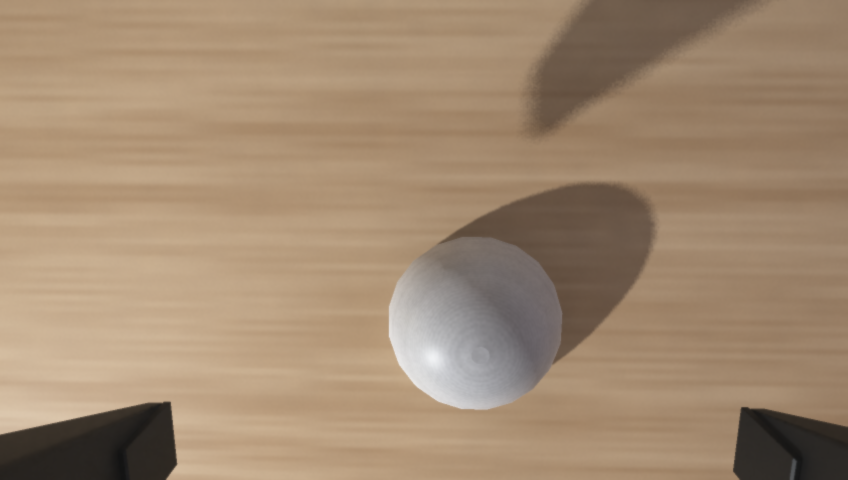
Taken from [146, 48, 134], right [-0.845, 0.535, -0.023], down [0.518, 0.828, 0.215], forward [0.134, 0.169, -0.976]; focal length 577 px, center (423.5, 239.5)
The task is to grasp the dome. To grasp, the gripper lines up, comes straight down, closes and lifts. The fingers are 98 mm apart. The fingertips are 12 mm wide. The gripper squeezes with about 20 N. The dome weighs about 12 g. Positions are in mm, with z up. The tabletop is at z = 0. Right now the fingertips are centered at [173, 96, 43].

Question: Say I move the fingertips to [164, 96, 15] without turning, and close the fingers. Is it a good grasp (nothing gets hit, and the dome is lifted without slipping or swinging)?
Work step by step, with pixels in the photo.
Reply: Open fingertips: [261, 347] and [708, 351]
Their height above the table: 15 mm
Way in: clear.
The fingers overlap it by 6 mm from their tips.
They meet a corner or a slope.
That's too steep for friction to hold.
Answer: No.
